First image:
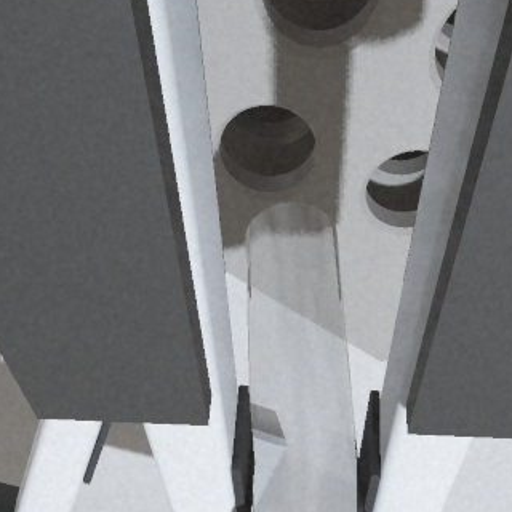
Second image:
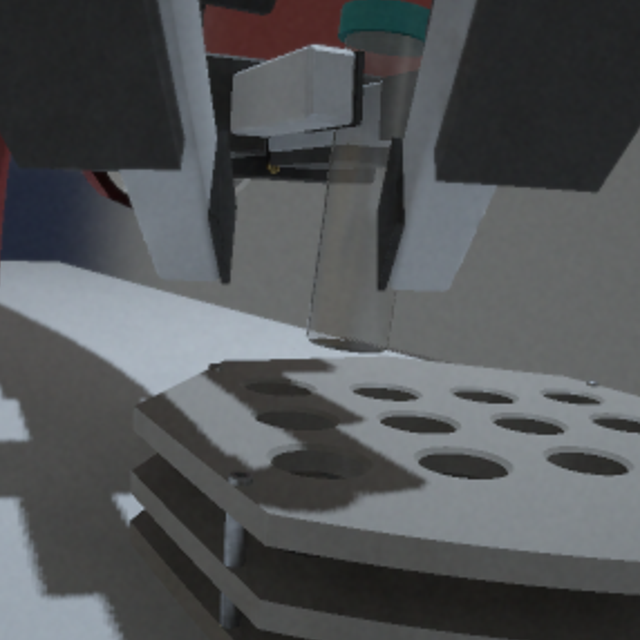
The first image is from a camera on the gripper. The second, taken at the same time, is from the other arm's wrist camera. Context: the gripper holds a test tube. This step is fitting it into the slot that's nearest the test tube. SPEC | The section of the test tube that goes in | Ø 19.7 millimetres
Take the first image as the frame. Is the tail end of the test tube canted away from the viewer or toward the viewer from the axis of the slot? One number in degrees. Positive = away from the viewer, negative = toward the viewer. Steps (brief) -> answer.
If it were straight, the test tube would be seen about 44° from end-on
It's seen about 44° from end-on
Its tail end leans 44 - 44 = 0°
So: 0

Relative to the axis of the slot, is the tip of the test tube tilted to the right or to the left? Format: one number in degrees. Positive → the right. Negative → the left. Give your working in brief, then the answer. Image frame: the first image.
Tip at (291, 235)
50 mm back along its center line: (302, 436)
If it were straight, that would be at (290, 435)
The difference has a component of 12.7 px to the right
At about 5.38 px/mm, that's 12.7 / 5.38 = 2.4 mm
Its tail end leans asin(2.4 / 50) = 3° that way, so its tip points to the left
So: -3

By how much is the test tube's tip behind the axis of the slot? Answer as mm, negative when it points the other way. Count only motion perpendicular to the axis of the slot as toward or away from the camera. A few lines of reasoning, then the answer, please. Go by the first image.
The first image: tip at (291, 235), slot at (268, 155)
The second image: tip at (346, 345), slot at (319, 460)
Let g be the gap along the axis, d the offset away from the first image's camera, and s the offset to the right in the first image
s ≈ 5.4 mm
In the first image it looks 15.1 mm out along the axis: 0.62 g + 0.78 d - 0.02 s = 15.1
In the second image it looks 27.4 mm out along the axis: 0.95 g - 0.28 d + 0.15 s = 27.4
Solving: g = 27.3 mm, d = -2.2 mm
So: -2.2

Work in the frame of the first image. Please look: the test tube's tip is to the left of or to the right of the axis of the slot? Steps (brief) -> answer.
Tip at (291, 235), slot at (268, 155)
Gap along the axis ≈ 27.3 mm
Pushed straight in, it lands at (291, 147)
Its miss has a component of 23.5 px to the right
Scale that way ≈ 4.33 px/mm
Offset = 23.5 / 4.33 = 5.4 mm
So: right
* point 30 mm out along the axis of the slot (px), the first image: (265, 252)
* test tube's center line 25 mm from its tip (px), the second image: (361, 240)
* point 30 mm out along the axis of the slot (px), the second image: (331, 336)
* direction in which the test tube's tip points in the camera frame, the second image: [-0.13, 0.99, 0.07]
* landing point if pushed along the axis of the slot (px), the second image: (335, 455)

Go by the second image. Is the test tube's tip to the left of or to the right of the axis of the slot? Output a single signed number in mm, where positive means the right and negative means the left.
3.7

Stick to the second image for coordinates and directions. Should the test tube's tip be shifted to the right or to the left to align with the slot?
left
